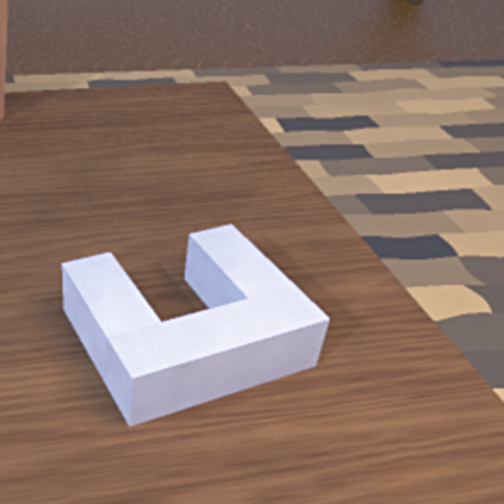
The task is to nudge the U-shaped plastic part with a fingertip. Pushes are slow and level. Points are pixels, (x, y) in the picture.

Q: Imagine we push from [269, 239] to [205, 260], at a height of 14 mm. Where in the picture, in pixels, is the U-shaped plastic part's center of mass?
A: [192, 321]

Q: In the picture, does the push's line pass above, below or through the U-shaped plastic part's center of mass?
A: Above it

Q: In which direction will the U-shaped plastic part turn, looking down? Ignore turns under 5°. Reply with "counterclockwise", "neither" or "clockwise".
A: counterclockwise
